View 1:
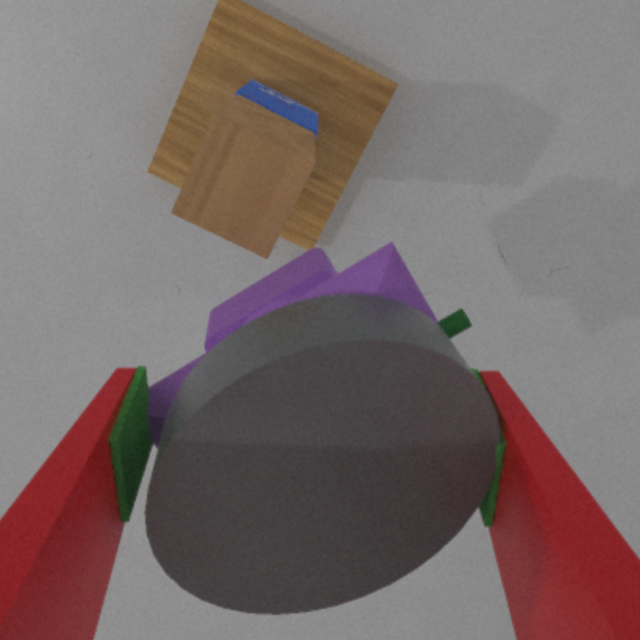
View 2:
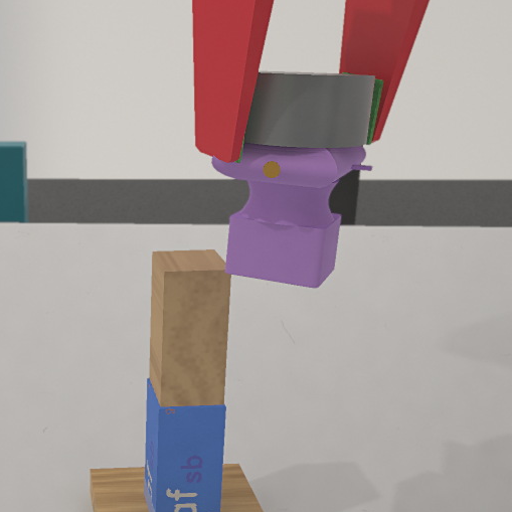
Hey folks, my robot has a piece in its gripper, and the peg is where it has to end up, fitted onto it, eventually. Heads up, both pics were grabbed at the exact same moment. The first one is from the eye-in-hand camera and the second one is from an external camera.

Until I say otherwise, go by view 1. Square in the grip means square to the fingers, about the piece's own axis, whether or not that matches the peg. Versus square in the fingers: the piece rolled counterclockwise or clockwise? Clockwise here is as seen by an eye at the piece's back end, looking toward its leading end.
counterclockwise
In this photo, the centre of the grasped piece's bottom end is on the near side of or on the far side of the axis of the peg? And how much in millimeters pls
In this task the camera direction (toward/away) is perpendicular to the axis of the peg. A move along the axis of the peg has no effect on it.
31 mm to the far side
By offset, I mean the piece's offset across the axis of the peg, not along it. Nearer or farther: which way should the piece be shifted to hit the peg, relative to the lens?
Nearer
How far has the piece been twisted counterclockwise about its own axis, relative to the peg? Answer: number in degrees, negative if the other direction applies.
-32.3
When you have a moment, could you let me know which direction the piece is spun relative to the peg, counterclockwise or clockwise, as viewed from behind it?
Clockwise
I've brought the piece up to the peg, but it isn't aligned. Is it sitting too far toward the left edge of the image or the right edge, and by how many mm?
The right edge, 19 mm
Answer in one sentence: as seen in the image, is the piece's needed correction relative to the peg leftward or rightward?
Its needed correction is leftward.
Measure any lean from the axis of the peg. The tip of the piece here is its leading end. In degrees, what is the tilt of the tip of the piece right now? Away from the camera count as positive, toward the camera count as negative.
+2.4°
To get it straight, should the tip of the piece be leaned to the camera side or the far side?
Lean it 2.4° to the camera side.
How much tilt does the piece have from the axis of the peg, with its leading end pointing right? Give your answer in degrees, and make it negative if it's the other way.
-4.0
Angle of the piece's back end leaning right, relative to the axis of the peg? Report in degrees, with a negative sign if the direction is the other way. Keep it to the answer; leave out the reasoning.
4.0
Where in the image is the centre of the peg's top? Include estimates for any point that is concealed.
[241, 189]
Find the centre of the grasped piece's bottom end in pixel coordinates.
[296, 331]
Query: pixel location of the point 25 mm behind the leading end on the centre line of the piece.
[303, 373]
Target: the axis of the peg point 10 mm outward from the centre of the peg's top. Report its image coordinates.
[237, 198]
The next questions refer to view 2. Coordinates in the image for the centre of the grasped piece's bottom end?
[280, 270]
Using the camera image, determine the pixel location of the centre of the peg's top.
[190, 260]
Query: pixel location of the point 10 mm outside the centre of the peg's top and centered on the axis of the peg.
[191, 235]
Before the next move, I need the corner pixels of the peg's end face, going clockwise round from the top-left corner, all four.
[152, 251], [214, 249], [231, 269], [164, 271]
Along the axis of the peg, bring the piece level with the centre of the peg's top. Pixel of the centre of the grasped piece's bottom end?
[279, 279]
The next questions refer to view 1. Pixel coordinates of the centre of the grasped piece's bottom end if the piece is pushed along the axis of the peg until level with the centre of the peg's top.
[297, 326]
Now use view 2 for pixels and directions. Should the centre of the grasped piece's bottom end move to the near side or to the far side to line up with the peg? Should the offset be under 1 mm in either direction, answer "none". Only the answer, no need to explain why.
far side
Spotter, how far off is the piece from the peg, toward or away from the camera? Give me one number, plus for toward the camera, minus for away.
+16 mm
